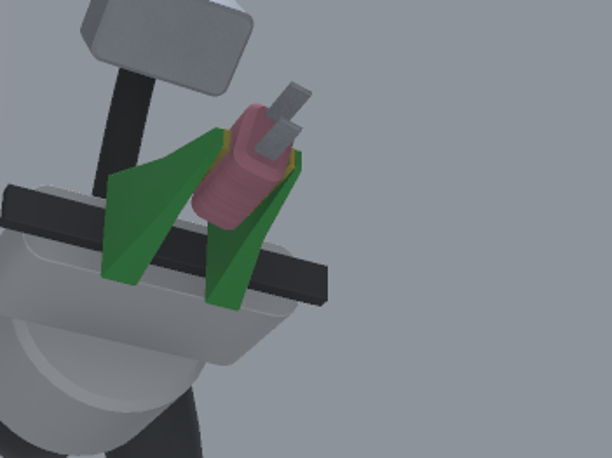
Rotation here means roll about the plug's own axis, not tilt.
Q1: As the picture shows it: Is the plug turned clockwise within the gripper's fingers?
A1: Yes
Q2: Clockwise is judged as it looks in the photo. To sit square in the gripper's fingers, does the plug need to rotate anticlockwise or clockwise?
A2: Anticlockwise
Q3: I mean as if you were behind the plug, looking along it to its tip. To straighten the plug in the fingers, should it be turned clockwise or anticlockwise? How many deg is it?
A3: 14 degrees clockwise
